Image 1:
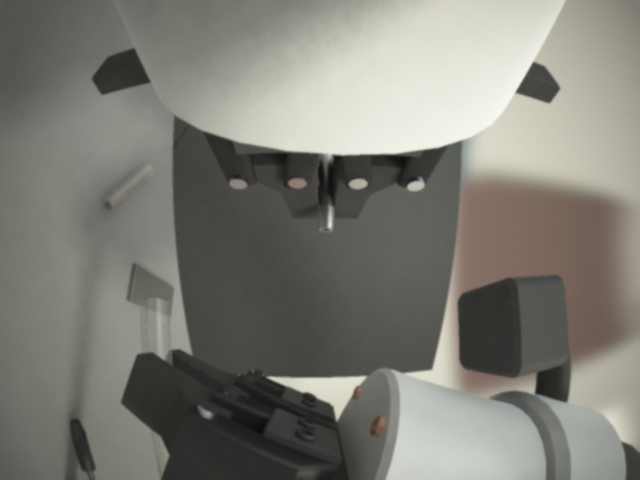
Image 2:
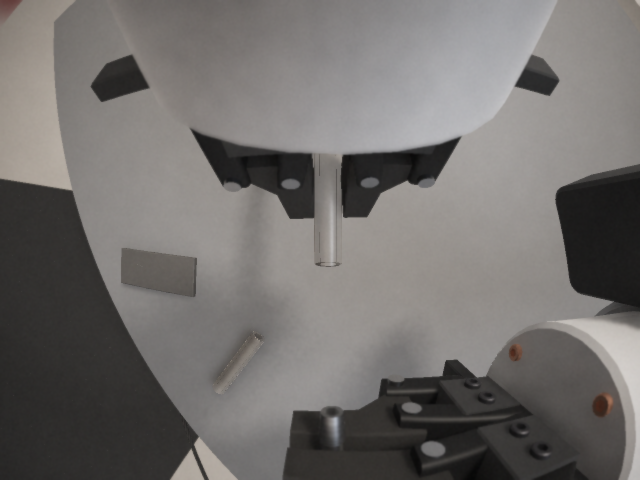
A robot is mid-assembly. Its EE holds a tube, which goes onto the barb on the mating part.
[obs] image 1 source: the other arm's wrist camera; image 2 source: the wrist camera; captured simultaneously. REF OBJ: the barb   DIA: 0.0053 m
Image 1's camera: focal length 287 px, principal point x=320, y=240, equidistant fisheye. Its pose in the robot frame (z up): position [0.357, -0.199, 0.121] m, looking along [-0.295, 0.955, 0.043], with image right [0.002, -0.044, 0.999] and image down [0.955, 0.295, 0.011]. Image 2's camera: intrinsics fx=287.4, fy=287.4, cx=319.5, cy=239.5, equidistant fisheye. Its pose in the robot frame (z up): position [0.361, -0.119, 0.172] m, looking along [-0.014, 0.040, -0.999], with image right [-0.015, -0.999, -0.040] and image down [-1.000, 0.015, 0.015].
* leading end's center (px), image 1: x=154, y=299
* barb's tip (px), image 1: x=325, y=229
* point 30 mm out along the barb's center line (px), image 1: x=325, y=333
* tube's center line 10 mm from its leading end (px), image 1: x=155, y=331
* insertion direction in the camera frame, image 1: [0.00, -0.96, 0.29]
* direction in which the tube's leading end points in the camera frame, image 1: [-0.10, -0.95, 0.30]
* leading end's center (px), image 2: x=328, y=264
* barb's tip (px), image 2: x=331, y=411
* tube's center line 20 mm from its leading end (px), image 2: x=327, y=205
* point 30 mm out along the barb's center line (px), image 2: x=330, y=249
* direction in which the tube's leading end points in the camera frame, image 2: [0.01, 0.99, 0.11]
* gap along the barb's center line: 0.0228 m
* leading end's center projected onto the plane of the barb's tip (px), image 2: x=329, y=327
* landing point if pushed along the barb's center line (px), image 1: x=163, y=228
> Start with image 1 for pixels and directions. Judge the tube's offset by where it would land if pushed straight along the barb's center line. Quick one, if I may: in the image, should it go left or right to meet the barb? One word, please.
right
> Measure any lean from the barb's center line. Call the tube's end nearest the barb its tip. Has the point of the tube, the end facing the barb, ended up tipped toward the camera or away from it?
Away from it
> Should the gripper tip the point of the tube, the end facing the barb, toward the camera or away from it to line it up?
Toward the camera
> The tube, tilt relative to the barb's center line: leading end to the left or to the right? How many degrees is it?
5° left
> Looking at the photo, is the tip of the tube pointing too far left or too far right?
It's pointing too far left.
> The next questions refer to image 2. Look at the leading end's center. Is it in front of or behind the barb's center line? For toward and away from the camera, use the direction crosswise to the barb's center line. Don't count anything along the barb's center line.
behind
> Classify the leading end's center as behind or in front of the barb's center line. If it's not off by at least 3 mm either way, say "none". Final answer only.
behind
